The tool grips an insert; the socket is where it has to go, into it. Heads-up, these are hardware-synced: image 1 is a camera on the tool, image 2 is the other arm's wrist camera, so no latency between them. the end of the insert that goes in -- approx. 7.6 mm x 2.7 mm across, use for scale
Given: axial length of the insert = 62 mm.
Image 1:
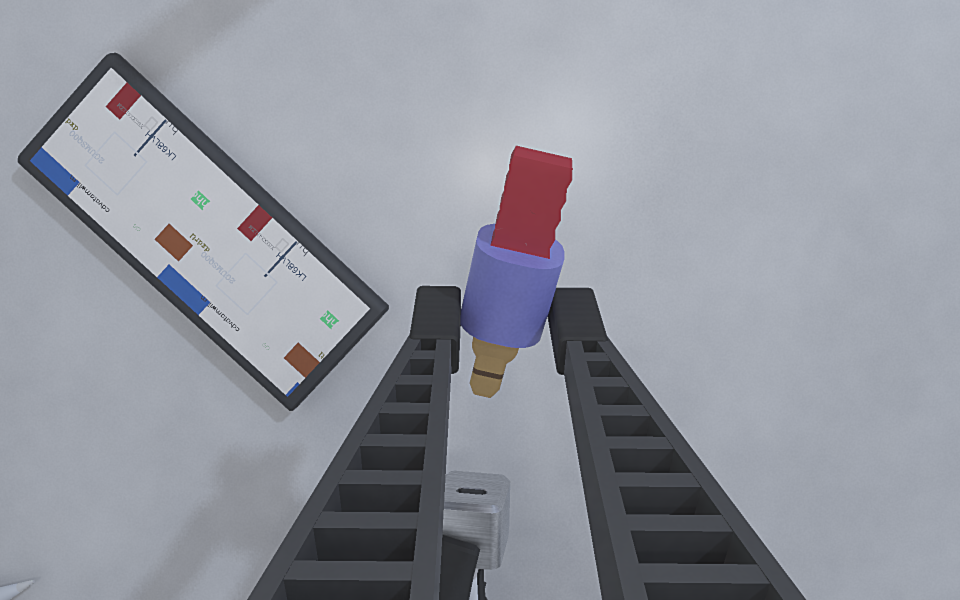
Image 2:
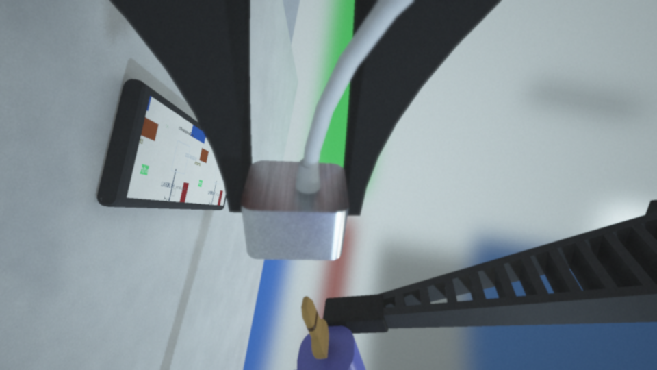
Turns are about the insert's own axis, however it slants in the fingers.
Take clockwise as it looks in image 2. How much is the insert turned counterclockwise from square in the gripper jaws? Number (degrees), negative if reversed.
6
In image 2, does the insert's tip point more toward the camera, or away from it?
toward
